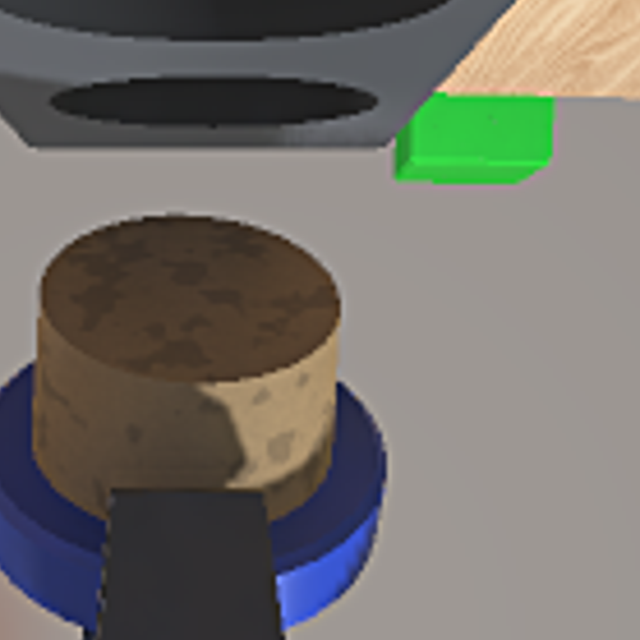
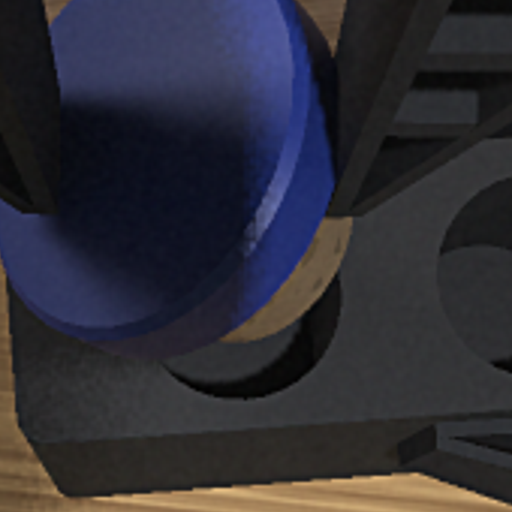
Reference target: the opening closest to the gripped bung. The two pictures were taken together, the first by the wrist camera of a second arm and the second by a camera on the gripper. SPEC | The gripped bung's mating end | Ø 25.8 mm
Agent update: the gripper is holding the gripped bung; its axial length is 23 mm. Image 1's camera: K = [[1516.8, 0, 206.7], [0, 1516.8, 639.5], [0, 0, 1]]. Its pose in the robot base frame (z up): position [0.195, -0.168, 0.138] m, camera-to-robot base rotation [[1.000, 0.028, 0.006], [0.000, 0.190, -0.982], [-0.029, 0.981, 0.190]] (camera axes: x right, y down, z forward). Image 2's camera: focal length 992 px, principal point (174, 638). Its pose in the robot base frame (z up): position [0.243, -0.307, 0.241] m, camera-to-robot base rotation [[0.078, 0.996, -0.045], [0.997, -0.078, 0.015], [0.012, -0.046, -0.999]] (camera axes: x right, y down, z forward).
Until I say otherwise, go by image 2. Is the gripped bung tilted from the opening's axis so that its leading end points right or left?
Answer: Right

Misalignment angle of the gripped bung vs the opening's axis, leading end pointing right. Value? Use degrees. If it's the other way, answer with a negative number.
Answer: 34

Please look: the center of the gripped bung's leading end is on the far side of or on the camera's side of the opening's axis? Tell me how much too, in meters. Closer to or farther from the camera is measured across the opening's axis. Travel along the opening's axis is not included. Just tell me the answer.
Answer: 0.0019 m to the far side

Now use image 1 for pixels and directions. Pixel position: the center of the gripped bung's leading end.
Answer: (190, 293)

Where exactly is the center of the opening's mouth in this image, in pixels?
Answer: (213, 104)

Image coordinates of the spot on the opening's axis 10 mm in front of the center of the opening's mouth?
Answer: (213, 235)

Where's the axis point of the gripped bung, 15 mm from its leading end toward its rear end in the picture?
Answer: (182, 441)

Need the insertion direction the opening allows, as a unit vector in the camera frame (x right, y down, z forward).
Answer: [0.00, -0.98, -0.19]

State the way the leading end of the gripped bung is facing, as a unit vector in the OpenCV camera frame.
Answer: [0.06, -0.70, -0.71]

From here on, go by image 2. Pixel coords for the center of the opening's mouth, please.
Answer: (238, 296)

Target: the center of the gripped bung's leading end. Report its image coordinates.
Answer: (252, 232)

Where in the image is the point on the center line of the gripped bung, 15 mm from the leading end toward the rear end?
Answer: (176, 176)

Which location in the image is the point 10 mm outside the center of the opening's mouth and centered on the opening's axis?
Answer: (244, 265)

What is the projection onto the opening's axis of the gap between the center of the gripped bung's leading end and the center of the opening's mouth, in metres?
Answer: 0.0146

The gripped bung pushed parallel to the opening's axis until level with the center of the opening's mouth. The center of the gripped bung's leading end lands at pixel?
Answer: (241, 282)

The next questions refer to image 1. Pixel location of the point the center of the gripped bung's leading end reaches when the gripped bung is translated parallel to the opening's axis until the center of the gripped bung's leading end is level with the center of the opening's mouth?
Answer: (190, 103)
